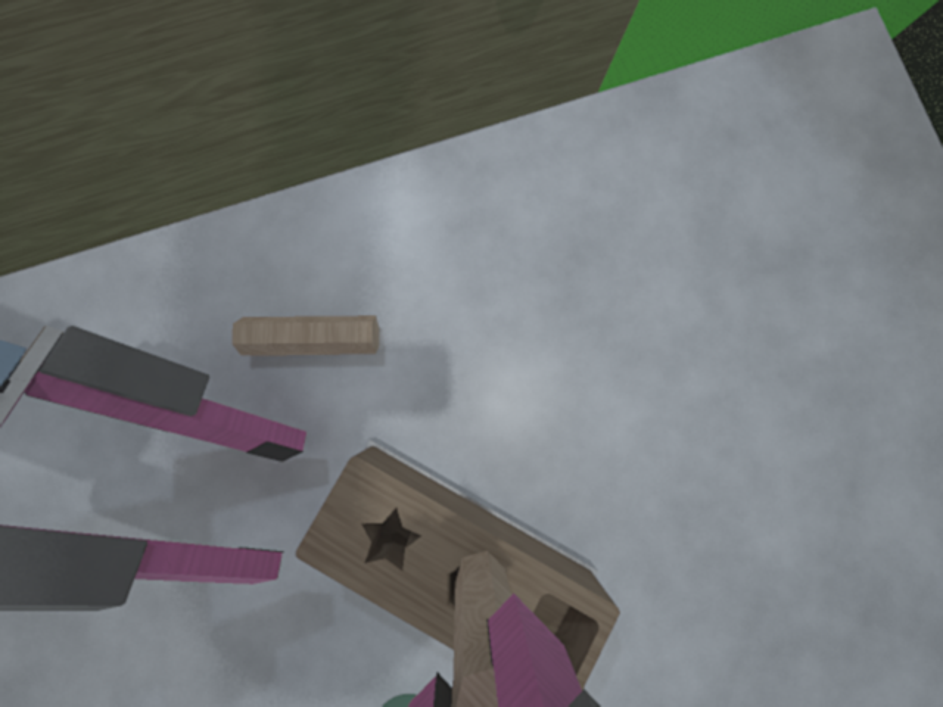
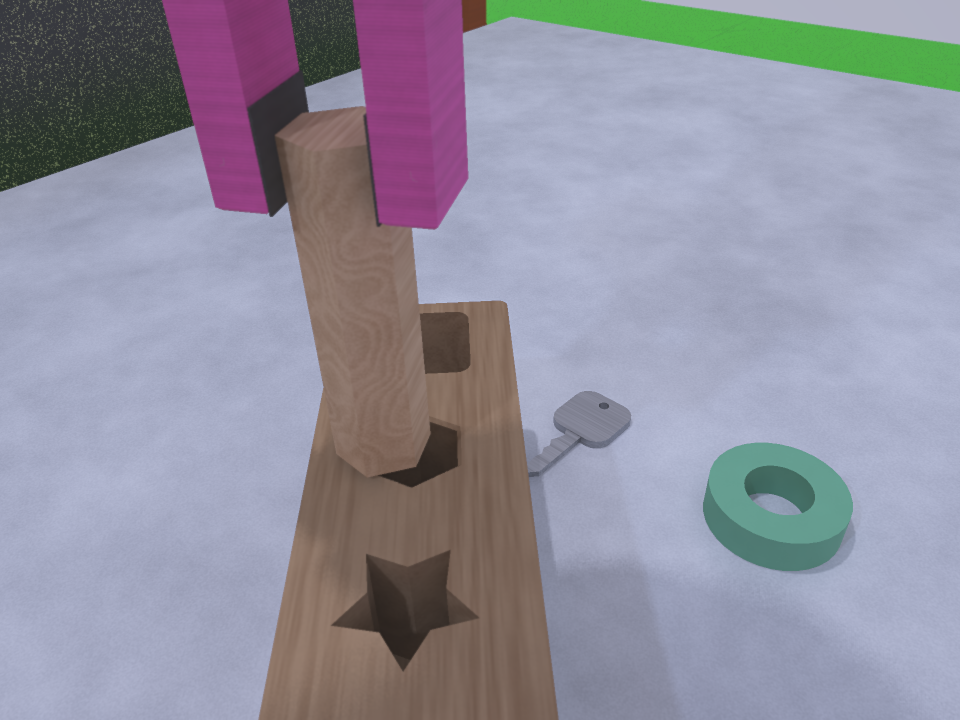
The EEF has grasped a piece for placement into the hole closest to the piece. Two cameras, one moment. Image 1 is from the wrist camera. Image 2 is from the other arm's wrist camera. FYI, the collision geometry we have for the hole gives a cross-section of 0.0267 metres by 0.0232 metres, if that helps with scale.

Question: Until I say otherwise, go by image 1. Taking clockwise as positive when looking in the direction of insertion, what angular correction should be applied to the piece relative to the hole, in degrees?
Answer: -16°
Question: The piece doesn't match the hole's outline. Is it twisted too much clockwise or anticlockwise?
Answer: clockwise
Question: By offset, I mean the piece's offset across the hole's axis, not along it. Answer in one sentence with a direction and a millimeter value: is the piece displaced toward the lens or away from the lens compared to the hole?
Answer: It is displaced 6.1 mm toward the lens.
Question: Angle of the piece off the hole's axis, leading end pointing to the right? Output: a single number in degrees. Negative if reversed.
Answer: 0
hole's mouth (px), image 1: (473, 588)
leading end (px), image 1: (480, 576)
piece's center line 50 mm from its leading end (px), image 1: (486, 638)
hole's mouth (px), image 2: (412, 447)
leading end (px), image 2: (384, 443)
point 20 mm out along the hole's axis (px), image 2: (406, 387)
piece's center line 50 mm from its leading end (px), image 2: (360, 277)
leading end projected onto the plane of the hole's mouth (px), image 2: (384, 448)
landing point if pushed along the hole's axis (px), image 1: (480, 574)
